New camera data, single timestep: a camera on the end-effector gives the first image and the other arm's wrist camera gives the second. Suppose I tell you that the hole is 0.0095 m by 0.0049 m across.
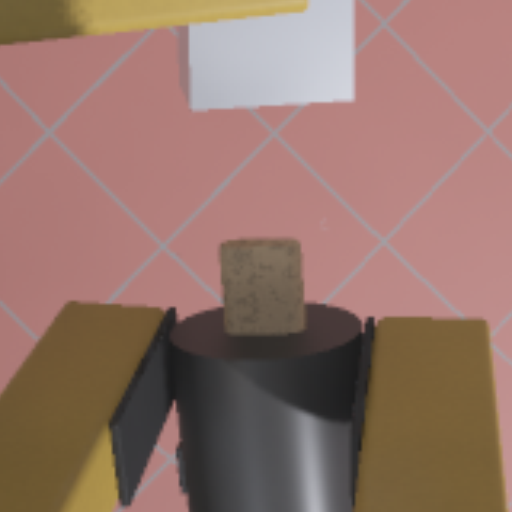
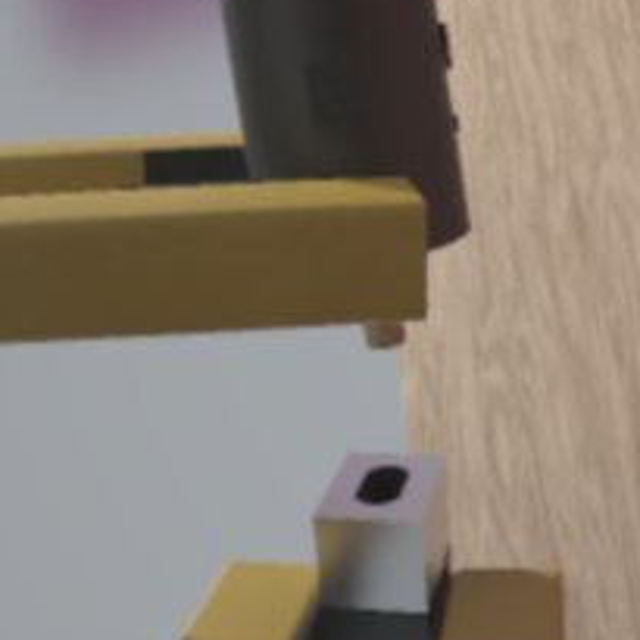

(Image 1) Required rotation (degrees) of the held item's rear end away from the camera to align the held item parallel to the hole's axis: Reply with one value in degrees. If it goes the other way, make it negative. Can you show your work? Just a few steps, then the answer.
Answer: Tip at (259, 242)
30 mm back along its center line: (280, 501)
If it were straight, that would be at (273, 483)
The difference has a component of 19.7 px nearer to the camera
At about 4.9 px/mm, that's 19.7 / 4.9 = 4.0 mm
Its rear end leans asin(4.0 / 30) = 8° that way, so its tip points further from the camera
Answer: 8
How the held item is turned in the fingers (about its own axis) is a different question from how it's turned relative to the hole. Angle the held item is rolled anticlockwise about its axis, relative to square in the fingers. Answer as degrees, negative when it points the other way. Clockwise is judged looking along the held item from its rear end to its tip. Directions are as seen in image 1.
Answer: -5
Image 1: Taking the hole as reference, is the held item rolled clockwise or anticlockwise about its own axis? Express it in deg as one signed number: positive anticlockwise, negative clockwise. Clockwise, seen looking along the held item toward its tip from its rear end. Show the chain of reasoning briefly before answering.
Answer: Across its tip, its midline runs from (221, 243) to (298, 241)
Matched to the hole, that would run from (221, 246) to (297, 239)
So it's rolled about 14° anticlockwise
Answer: 14
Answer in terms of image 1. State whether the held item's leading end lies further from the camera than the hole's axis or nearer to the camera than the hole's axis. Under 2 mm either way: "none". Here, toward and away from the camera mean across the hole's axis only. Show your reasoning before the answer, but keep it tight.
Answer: Image 1: tip at (259, 242), hole at (263, 92)
Image 2: tip at (386, 337), hole at (382, 484)
Let g be the gap along the axis, d the offset away from image 1's camera, and s the offset to the right in image 1
s ≈ -0.9 mm
In image 1 it looks 15.6 mm out along the axis: 0.97 g - 0.23 d = 15.6
In image 2 it looks 1.3 mm across the axis (right is positive): 1.0 d + 0.07 s = 1.3
Solving: g = 16.4 mm, d = 1.4 mm
Answer: none
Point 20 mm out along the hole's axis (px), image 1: (269, 279)
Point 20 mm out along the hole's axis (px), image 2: (371, 299)
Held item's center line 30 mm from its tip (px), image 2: (332, 29)
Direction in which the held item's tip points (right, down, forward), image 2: [0.14, 0.96, 0.24]
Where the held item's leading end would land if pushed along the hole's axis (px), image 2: (395, 488)
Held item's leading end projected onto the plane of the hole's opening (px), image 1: (254, 89)
